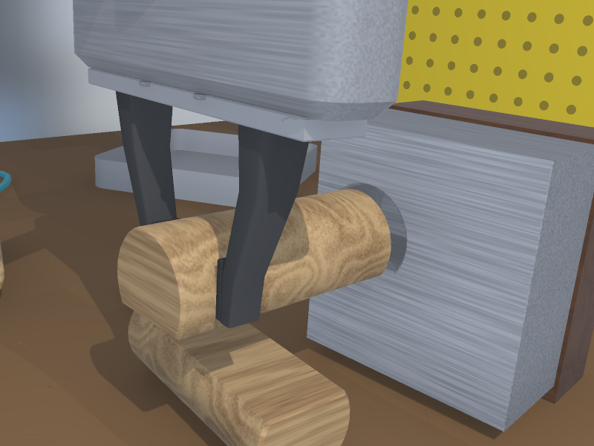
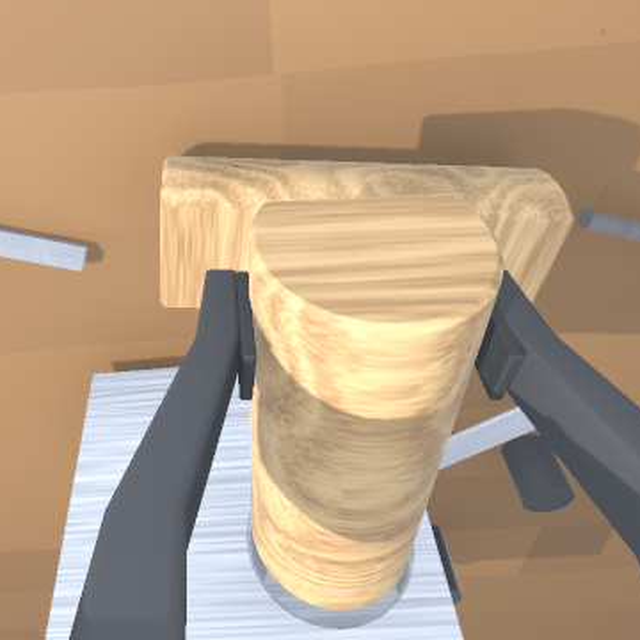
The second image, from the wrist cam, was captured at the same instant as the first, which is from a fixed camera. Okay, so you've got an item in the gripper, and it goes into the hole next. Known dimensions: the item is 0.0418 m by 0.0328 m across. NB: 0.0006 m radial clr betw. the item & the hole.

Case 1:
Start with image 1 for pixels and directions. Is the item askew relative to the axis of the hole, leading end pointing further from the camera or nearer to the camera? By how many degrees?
Nearer, 4°

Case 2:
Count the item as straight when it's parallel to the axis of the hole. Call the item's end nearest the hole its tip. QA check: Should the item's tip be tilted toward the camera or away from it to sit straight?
The tip should be tilted 4° away from the camera.

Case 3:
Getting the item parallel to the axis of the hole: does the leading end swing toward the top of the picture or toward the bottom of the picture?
Up

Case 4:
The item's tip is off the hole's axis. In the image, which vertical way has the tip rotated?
Down

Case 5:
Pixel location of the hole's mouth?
x=363, y=233

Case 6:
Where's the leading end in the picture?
x=354, y=236

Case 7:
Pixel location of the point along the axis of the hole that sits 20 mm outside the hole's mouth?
x=334, y=243

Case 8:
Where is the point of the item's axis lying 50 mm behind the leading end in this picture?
x=266, y=258

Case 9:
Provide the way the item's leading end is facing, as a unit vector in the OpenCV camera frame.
[0.73, -0.16, 0.67]

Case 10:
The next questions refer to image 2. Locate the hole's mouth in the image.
x=328, y=534

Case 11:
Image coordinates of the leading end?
x=328, y=524

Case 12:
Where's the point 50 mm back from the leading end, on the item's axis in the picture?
x=344, y=415

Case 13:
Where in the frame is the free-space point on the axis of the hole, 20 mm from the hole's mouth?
x=326, y=497

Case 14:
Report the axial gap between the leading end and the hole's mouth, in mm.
5.7 mm

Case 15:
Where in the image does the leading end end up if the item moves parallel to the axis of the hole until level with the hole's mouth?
x=329, y=534

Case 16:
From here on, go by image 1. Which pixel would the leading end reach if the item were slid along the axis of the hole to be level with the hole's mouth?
x=362, y=233

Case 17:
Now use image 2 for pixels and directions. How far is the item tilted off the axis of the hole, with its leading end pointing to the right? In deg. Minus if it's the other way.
-5

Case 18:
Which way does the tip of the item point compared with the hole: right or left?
Left
